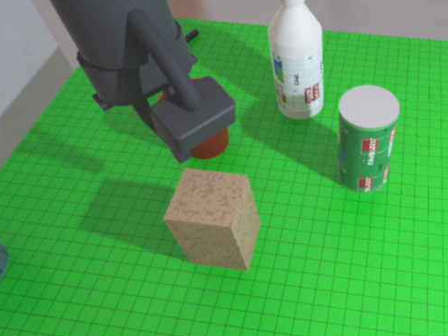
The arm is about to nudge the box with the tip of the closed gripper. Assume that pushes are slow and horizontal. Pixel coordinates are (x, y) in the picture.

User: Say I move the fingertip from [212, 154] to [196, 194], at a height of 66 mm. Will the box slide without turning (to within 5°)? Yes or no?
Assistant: No
